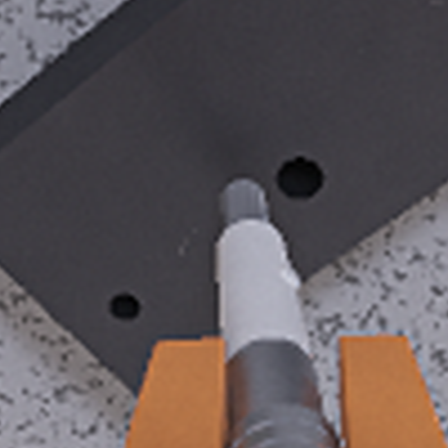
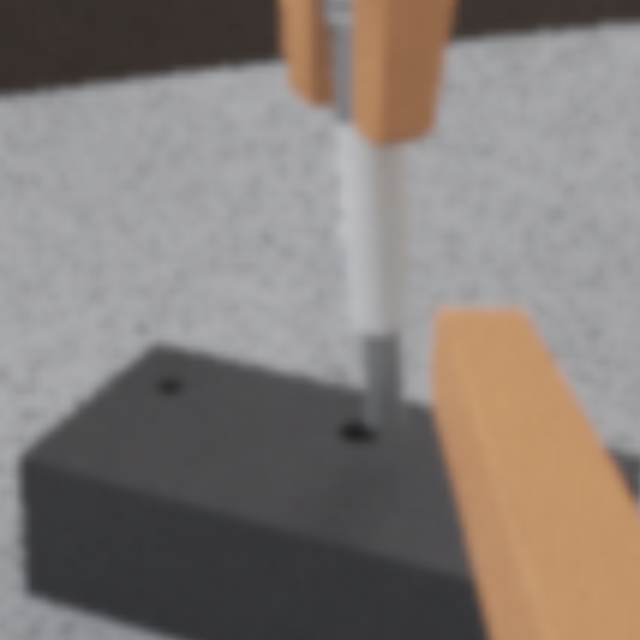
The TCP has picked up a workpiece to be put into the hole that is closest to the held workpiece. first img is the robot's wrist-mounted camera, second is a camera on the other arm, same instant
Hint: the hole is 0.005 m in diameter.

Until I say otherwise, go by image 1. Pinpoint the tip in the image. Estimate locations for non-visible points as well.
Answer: [242, 198]
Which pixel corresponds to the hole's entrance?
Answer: [300, 179]
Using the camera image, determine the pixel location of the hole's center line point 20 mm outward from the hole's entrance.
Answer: [305, 272]
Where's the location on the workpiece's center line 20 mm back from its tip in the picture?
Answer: [256, 287]
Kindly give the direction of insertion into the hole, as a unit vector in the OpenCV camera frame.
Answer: [-0.03, -0.57, 0.82]
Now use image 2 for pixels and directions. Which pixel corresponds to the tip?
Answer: [385, 422]
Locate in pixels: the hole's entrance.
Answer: [358, 432]
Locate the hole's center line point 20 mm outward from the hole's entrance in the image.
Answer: [364, 276]
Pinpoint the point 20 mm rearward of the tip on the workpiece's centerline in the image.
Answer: [377, 257]
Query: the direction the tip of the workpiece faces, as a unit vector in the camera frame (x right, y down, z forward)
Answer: [0.10, 0.90, 0.43]
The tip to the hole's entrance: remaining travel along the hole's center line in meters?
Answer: 0.0044 m
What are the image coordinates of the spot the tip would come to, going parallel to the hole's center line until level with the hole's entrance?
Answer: [383, 456]
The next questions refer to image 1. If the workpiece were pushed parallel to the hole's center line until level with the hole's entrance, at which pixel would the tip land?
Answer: [243, 180]
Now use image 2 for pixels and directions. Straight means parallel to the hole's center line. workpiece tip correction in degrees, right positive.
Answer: -4.6
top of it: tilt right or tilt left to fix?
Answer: right
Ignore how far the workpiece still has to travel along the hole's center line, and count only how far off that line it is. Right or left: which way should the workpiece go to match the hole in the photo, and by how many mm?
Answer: Left, 3.0 mm
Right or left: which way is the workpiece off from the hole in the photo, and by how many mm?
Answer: Right, 3.0 mm
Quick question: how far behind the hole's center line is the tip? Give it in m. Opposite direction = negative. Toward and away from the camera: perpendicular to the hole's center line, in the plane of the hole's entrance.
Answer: -0.0052
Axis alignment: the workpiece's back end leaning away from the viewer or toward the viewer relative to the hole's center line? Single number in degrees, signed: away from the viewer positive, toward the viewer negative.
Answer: +2.2
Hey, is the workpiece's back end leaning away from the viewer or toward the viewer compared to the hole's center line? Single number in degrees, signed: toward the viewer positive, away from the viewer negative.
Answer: -2.2
